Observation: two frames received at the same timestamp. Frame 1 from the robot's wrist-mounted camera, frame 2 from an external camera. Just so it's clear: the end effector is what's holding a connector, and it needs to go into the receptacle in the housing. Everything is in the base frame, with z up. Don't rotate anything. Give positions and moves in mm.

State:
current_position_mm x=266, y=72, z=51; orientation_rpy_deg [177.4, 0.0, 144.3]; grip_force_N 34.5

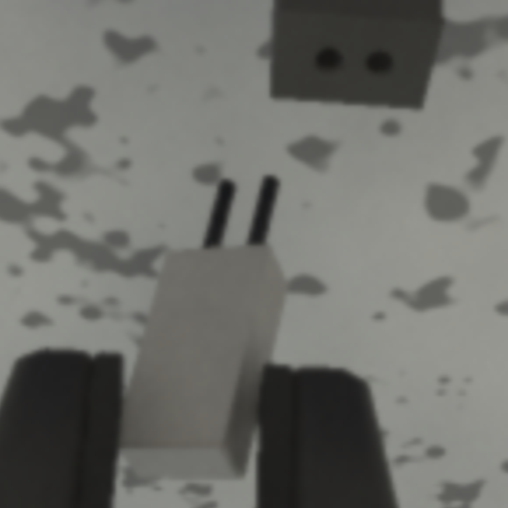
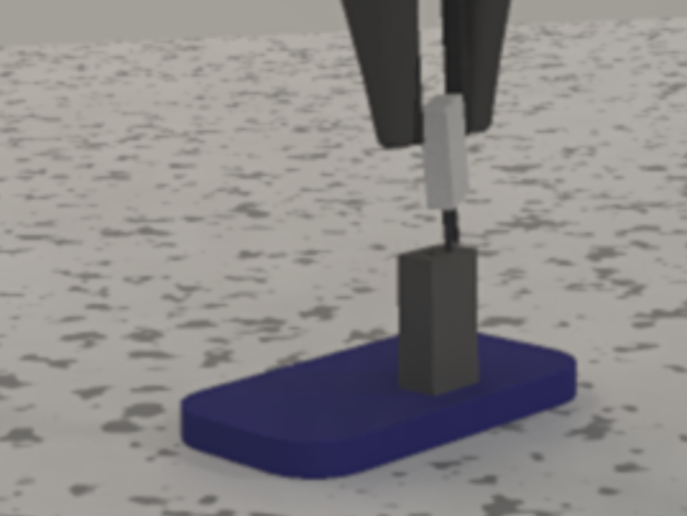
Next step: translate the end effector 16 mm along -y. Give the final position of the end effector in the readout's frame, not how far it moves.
x=266, y=56, z=51
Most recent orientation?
[177.4, 0.0, 144.3]
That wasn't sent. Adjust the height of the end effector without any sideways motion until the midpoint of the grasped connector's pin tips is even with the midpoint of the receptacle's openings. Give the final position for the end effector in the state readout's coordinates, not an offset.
x=266, y=72, z=48
